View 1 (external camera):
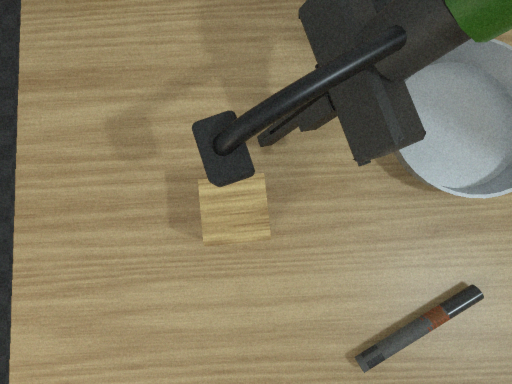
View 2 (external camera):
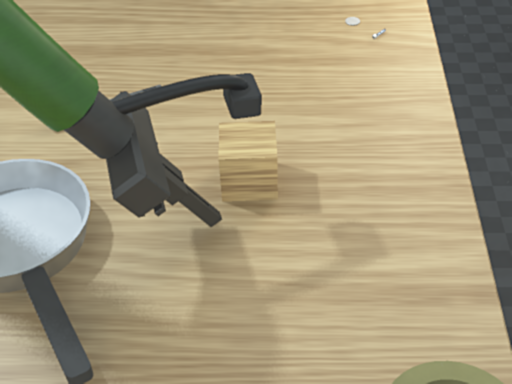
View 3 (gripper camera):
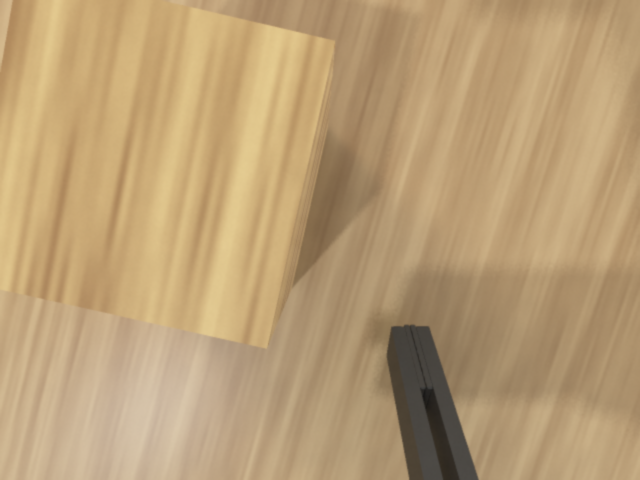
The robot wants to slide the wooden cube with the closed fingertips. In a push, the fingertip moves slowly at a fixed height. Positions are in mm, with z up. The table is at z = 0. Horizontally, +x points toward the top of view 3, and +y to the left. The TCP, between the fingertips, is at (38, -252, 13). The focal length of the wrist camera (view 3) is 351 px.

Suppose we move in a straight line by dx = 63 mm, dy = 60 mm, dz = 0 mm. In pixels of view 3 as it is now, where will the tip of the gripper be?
(218, 141)

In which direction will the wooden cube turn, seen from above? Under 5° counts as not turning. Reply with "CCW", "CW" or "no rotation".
CCW

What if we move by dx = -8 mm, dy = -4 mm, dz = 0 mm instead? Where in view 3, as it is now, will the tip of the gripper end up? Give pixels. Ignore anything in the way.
(418, 362)

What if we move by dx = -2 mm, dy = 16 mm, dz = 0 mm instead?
(358, 344)

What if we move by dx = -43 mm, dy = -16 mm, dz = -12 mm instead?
(440, 443)
